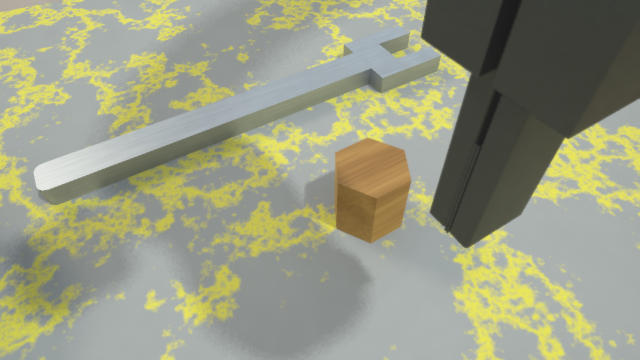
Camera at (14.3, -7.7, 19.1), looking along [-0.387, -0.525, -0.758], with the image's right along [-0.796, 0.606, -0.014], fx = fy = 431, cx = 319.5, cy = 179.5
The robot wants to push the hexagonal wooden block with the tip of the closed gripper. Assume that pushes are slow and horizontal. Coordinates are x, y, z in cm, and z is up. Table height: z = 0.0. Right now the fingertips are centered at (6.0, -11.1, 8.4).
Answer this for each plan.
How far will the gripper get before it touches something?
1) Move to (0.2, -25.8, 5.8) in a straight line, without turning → All the way
